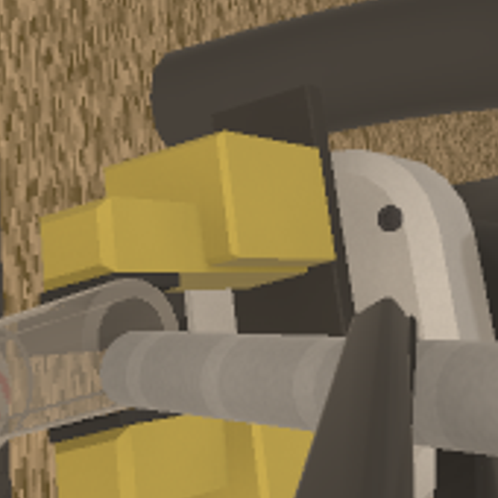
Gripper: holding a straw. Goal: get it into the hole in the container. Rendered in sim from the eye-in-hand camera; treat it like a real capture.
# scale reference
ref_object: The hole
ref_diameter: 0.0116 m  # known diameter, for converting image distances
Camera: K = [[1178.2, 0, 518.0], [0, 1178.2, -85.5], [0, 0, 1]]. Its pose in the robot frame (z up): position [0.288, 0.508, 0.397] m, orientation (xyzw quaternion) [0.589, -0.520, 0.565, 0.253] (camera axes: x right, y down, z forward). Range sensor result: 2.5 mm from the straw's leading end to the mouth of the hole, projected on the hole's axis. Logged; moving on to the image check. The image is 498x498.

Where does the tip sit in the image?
(134, 368)

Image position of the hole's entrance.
(132, 340)

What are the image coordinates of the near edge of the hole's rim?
(98, 349)

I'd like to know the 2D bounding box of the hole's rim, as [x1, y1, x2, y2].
[98, 297, 165, 385]

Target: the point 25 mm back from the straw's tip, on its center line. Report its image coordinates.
(229, 375)

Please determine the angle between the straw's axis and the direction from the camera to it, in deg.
25.6 degrees

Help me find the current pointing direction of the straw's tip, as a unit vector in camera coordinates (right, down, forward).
[-0.67, 0.23, 0.70]

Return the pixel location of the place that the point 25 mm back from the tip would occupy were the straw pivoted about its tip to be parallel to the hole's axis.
(272, 329)

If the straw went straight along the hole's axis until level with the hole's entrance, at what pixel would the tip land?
(121, 371)

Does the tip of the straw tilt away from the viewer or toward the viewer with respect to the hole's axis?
Away

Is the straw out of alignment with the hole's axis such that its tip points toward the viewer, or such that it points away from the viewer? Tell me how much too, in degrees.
Away, 16.8 degrees

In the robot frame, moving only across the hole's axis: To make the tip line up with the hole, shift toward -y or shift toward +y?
-y

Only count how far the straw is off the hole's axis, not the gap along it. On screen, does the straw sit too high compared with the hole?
No

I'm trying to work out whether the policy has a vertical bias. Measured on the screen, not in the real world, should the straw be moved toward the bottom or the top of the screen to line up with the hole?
Top

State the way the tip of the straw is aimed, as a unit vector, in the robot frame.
[0.19, -0.48, -0.86]

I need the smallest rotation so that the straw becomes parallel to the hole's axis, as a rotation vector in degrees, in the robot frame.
[15, 11, -3]

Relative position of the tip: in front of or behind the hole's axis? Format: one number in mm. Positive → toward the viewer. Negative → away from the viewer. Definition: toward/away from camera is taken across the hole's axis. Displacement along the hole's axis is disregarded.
2.7
